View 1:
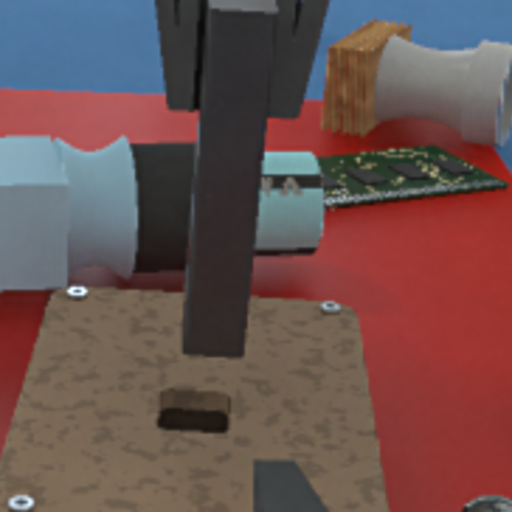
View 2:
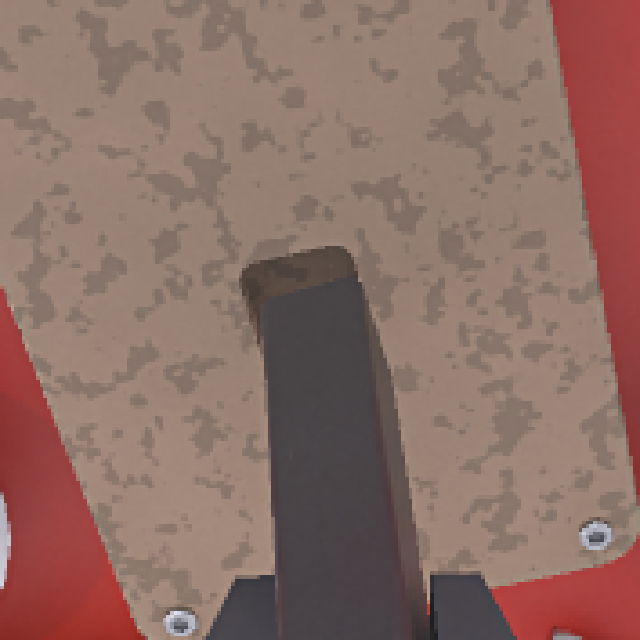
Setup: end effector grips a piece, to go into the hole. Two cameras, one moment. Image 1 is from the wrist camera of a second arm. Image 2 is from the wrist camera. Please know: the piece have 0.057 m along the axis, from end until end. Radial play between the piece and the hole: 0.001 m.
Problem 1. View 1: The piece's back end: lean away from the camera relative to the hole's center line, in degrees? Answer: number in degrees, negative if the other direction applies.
0
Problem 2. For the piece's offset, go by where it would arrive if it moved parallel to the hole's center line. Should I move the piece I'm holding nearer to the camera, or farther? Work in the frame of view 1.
I should move it nearer.
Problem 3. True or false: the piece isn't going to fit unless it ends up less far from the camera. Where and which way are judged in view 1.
True
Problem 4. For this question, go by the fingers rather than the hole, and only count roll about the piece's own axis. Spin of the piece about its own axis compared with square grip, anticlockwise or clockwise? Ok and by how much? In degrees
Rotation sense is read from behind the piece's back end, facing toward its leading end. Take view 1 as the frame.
anticlockwise, 15°
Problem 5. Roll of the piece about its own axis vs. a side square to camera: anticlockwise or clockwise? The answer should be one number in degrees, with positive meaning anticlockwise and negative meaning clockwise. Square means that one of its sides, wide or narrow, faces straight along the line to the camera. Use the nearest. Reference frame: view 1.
3
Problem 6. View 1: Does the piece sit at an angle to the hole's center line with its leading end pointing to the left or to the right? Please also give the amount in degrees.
left, 1°
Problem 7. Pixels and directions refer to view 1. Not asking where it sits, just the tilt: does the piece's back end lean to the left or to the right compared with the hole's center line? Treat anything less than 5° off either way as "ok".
ok
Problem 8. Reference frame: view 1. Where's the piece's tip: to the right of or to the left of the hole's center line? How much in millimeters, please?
right, 2.4 mm
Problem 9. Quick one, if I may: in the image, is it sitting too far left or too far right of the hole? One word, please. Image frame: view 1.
right
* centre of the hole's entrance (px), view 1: (193, 410)
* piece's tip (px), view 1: (212, 339)
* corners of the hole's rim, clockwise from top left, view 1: (160, 388), (230, 392), (229, 434), (155, 429)
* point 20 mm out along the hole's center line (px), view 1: (200, 302)
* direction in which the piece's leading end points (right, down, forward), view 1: [-0.05, 0.90, 0.44]
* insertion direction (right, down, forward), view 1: [-0.03, 0.90, 0.44]
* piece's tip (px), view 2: (327, 345)
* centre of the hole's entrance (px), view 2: (309, 317)
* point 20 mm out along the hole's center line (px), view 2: (315, 421)
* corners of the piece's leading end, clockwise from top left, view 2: (257, 301), (359, 273), (395, 387), (297, 413)
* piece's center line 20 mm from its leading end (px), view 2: (339, 458)
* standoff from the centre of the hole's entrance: 11.9 mm
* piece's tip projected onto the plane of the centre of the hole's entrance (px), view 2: (323, 286)
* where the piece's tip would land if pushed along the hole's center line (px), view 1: (208, 402)
